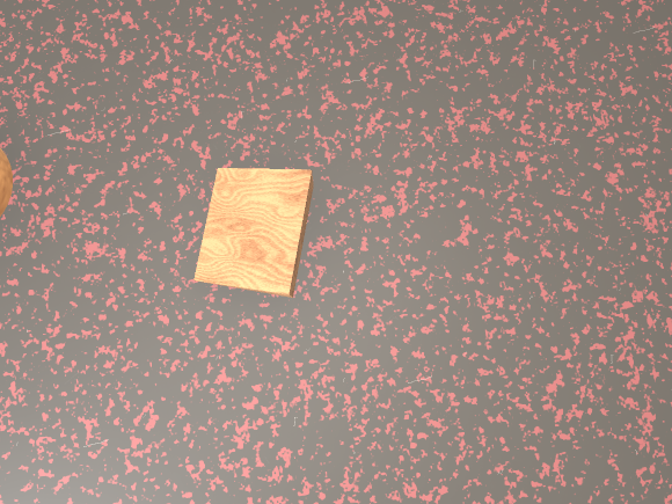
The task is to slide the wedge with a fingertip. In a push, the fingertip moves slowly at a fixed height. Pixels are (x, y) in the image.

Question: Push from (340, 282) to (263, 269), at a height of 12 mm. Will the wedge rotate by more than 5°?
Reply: Yes.

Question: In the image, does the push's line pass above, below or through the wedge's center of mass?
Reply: Below it

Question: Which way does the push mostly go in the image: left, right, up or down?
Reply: left
